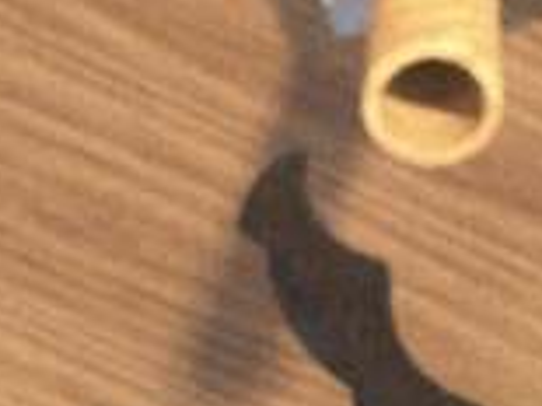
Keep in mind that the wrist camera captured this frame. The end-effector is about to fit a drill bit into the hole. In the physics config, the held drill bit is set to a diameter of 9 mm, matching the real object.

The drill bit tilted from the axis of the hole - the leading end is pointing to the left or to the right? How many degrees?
Left, 20°
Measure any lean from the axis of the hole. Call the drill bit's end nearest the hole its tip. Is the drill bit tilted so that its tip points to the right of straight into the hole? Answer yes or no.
no
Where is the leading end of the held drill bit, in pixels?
(272, 191)
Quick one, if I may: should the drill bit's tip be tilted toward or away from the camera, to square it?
Toward
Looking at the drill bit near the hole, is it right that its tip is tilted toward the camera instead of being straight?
No
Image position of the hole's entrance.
(432, 107)
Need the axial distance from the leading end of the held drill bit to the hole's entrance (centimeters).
0.24 cm
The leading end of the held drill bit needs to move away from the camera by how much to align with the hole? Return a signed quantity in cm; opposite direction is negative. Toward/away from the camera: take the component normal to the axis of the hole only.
-0.78
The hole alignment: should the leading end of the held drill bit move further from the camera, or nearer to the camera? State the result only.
Nearer
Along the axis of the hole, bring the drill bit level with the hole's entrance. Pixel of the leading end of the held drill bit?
(275, 177)
